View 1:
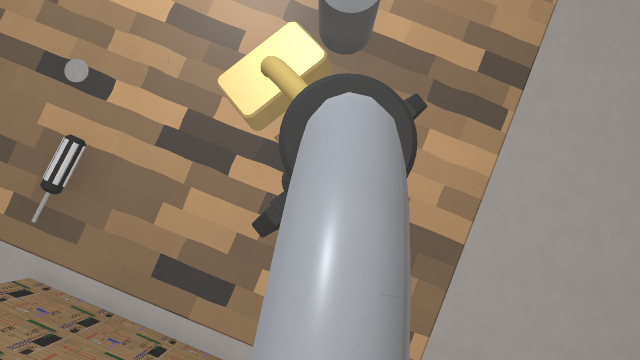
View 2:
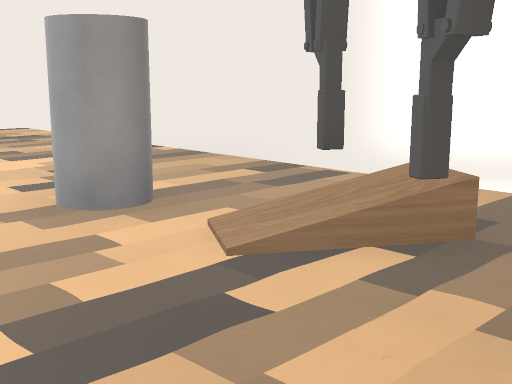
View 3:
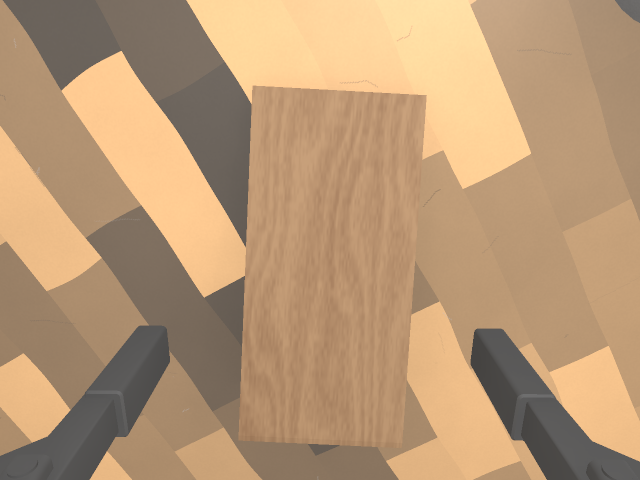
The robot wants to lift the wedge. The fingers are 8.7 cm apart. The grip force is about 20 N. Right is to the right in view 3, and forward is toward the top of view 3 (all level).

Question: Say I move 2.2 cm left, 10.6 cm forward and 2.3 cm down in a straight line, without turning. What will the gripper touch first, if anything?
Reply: Nothing
